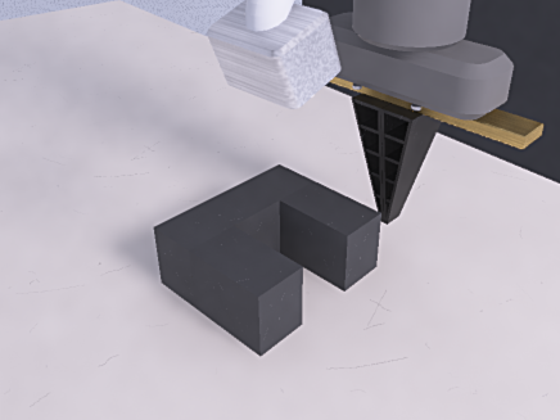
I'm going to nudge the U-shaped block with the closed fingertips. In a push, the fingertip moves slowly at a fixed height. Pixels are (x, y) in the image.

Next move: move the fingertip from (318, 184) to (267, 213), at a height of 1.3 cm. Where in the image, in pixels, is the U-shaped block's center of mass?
(265, 244)

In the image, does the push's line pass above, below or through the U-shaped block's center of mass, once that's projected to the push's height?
Above it

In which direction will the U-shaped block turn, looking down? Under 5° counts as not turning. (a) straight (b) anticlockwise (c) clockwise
b
